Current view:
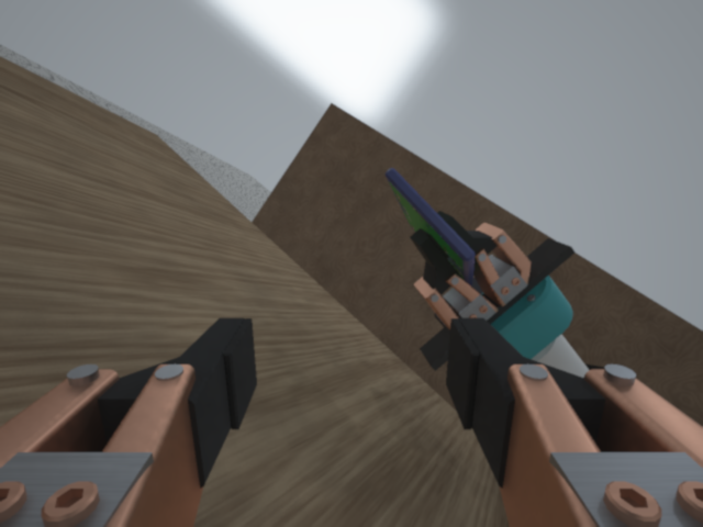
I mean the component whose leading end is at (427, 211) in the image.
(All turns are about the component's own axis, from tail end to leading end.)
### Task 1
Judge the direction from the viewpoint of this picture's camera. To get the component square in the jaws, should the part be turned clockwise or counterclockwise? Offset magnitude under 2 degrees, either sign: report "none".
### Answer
none

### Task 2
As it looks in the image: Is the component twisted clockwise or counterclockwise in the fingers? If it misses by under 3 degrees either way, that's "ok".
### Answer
ok

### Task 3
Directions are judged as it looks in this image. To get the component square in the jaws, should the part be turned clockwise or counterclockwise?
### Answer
Counterclockwise
